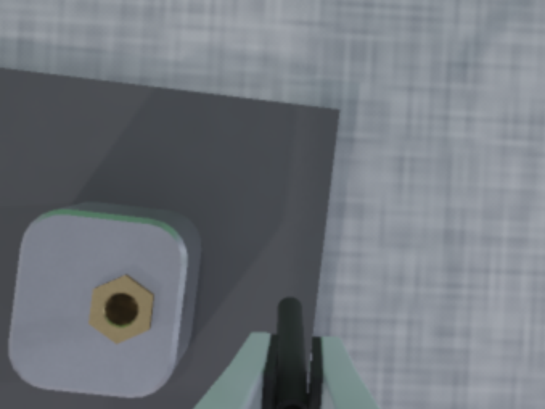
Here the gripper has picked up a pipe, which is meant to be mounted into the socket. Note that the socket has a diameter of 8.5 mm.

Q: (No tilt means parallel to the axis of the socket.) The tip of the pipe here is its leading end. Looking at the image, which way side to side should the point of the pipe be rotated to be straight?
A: Right

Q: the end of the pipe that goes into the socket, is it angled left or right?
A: left

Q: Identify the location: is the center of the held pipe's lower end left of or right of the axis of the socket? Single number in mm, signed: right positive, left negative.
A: 44.2

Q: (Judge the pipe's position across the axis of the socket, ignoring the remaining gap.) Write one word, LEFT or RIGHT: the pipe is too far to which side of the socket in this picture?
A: RIGHT

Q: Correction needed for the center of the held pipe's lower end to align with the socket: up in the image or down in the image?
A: Down

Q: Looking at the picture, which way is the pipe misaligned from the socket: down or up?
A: Up

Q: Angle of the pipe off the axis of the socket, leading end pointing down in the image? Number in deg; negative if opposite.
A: -8.7

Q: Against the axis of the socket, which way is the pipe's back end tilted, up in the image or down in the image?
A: Down
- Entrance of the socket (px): (120, 309)
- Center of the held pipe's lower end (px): (289, 308)
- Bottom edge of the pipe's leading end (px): (289, 320)
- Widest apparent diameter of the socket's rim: 33 px
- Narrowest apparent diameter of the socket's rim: 32 px
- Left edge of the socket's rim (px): (104, 310)
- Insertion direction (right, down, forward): [-0.05, 0.00, 1.00]
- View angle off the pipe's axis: 22.2 degrees
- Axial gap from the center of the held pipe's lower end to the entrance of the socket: 9.1 mm
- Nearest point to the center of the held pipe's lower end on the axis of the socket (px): (110, 318)
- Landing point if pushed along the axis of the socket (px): (290, 300)
